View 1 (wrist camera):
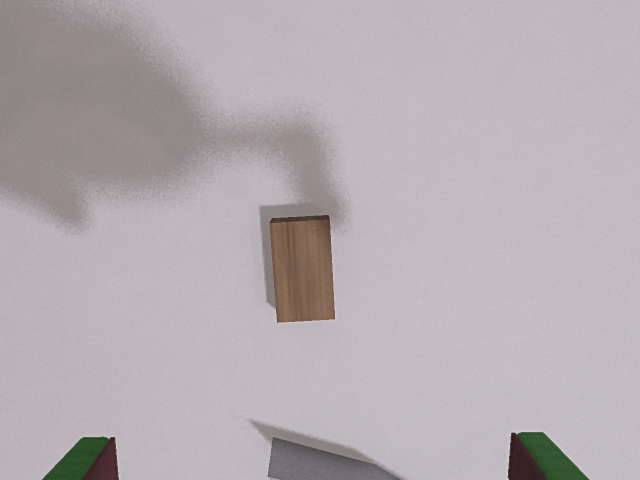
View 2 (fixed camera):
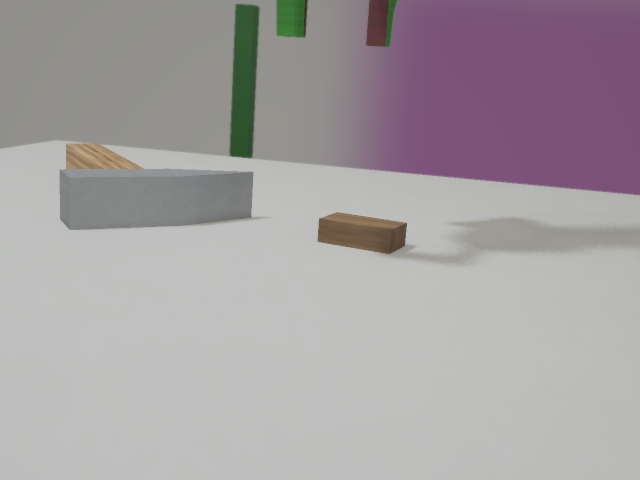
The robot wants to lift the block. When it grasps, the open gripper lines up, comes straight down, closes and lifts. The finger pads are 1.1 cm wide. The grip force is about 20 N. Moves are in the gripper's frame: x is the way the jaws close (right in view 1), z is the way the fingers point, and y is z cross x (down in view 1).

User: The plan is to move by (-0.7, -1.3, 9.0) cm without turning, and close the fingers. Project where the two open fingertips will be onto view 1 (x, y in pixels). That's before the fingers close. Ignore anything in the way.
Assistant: (186, 283) and (403, 281)

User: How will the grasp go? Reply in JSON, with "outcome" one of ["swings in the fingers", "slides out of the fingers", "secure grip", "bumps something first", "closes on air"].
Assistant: {"outcome": "secure grip"}
